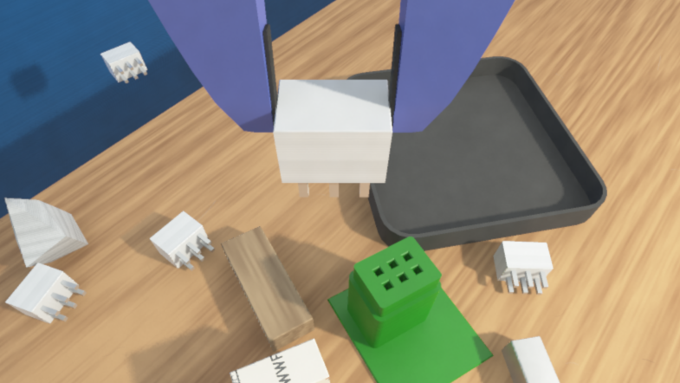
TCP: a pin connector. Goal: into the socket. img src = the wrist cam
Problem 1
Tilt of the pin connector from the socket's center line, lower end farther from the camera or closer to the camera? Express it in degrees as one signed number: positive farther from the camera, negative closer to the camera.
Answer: 0

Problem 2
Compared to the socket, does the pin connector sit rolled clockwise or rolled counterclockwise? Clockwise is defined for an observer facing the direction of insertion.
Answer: clockwise

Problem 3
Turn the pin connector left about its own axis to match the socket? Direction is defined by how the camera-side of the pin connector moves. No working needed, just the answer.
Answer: no

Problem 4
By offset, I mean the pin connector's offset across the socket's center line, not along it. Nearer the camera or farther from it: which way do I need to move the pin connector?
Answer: Farther from it.
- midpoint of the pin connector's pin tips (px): x=334, y=181
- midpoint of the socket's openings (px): x=397, y=270
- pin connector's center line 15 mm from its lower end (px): x=333, y=142
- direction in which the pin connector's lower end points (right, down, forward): [0.00, 0.53, 0.85]
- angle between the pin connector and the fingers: 13 deg
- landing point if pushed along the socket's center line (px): x=335, y=302
